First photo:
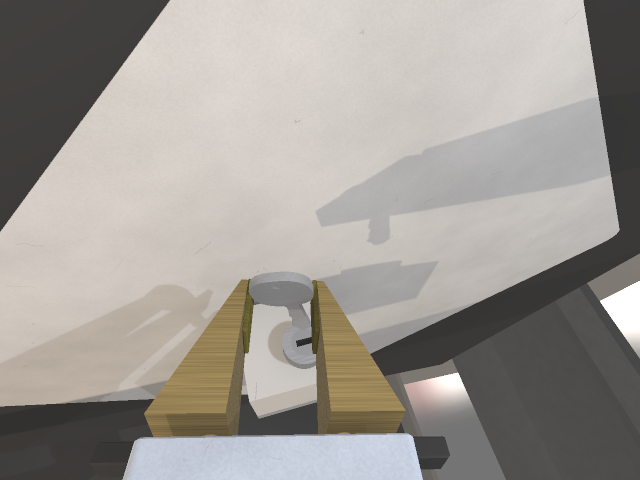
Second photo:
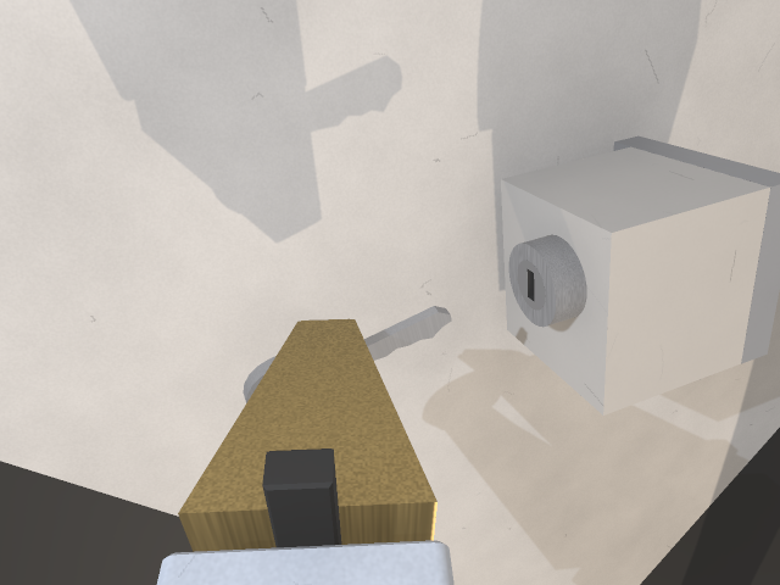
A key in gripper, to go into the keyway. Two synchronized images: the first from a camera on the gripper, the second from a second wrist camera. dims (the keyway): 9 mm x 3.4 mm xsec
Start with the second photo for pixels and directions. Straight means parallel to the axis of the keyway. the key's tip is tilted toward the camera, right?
yes
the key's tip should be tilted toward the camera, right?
no
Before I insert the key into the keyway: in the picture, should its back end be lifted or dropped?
Lifted
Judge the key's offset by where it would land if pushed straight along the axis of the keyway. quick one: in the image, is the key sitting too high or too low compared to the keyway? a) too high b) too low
b
